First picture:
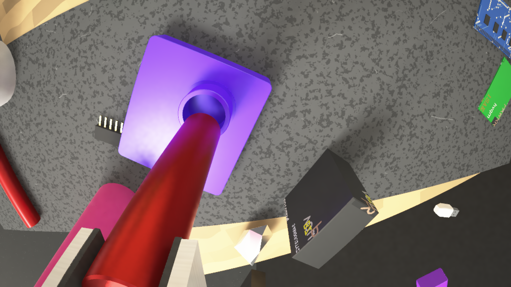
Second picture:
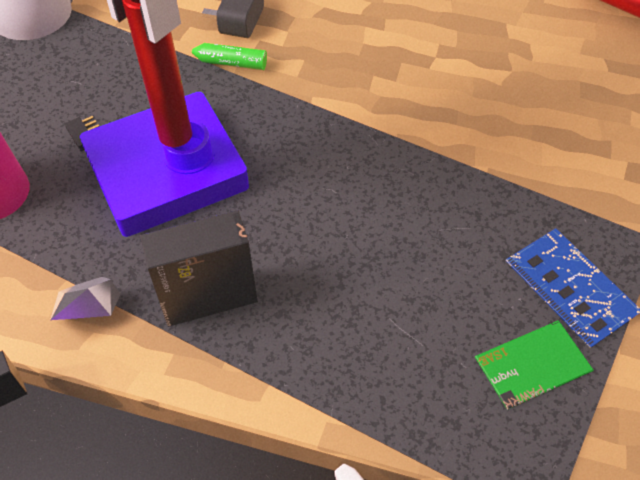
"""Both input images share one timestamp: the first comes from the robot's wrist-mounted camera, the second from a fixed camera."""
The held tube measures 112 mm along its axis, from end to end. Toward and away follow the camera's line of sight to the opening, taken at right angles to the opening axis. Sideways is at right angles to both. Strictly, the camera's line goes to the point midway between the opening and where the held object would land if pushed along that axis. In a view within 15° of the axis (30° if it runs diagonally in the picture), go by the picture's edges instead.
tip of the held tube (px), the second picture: (175, 134)
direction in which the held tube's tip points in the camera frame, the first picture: [0.00, -0.39, 0.92]
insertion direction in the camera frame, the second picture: [0.02, 0.57, 0.82]

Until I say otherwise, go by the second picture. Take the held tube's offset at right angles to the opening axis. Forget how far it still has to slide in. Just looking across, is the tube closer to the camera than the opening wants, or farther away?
closer

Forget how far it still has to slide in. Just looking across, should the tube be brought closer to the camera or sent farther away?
farther away
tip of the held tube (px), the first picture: (201, 131)
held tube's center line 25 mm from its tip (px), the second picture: (169, 107)

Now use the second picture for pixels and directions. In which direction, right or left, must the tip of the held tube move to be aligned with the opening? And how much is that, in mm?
6.0 mm right

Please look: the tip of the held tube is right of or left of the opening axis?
left
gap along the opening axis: 7.3 mm
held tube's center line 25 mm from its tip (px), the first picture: (191, 150)
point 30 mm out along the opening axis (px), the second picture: (178, 104)
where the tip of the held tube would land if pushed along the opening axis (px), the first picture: (203, 127)
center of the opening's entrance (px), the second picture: (185, 136)
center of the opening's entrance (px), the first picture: (203, 115)
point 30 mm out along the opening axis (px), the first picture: (192, 135)
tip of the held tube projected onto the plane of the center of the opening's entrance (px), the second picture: (177, 142)

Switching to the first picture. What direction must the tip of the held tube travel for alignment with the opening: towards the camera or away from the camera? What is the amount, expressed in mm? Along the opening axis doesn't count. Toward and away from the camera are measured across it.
6.3 mm towards
